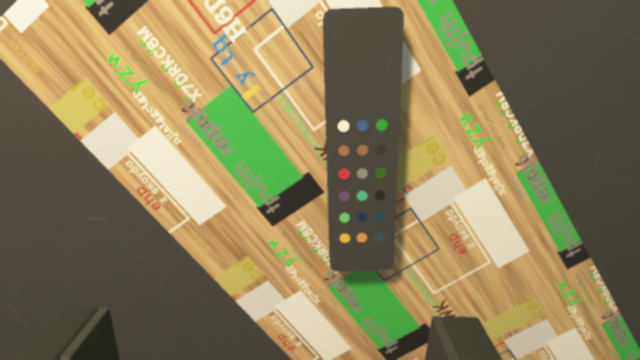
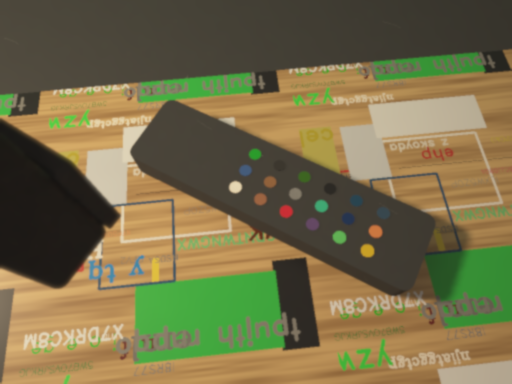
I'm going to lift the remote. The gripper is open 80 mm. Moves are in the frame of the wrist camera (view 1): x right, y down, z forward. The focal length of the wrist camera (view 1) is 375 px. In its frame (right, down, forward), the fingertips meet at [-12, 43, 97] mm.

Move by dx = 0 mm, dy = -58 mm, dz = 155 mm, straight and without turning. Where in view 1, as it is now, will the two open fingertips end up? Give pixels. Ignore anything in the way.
[241, 155] and [360, 158]

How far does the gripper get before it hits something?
About 158 mm
